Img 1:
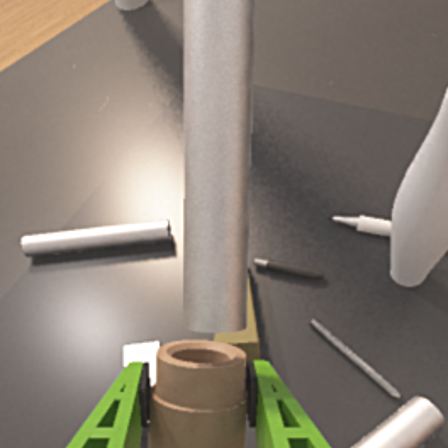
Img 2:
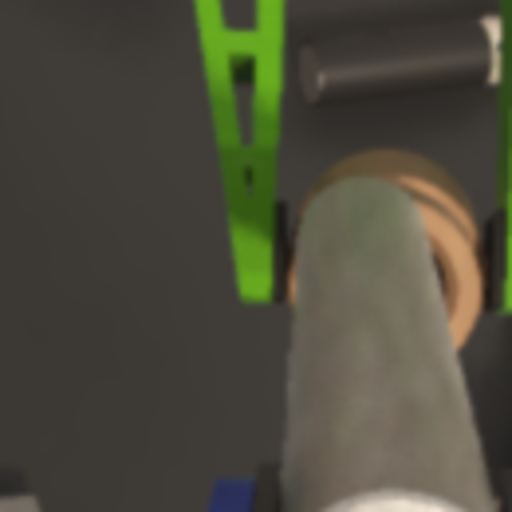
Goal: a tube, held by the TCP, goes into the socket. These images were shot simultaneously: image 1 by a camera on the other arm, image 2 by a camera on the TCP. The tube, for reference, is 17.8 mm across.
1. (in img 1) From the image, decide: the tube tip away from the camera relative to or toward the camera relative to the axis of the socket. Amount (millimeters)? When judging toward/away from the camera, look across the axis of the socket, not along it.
toward, 9.2 mm
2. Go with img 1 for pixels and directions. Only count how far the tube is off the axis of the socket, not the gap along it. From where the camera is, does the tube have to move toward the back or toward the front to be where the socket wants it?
back
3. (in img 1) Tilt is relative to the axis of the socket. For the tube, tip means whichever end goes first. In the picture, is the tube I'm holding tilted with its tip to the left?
No
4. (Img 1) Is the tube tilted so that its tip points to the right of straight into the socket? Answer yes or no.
yes
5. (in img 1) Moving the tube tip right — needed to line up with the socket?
no
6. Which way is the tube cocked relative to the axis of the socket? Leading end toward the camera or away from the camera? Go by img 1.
toward
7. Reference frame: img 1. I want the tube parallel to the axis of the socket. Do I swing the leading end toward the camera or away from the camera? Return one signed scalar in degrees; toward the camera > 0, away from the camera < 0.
-3
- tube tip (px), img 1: [215, 326]
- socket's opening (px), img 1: [201, 352]
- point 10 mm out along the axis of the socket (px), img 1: [202, 320]
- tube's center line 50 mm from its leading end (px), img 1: [217, 140]
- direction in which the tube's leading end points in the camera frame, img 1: [-0.01, 0.98, 0.18]
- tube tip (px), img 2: [362, 239]
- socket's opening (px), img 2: [383, 290]
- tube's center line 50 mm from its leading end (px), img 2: [370, 336]
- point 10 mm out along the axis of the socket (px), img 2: [383, 304]
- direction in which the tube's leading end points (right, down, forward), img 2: [0.10, -0.23, 0.97]
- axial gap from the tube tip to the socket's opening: 10.7 mm
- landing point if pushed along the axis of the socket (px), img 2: [363, 226]
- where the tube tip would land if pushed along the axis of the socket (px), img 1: [213, 362]
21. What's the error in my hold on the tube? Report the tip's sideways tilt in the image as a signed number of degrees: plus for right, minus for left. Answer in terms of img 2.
-2°
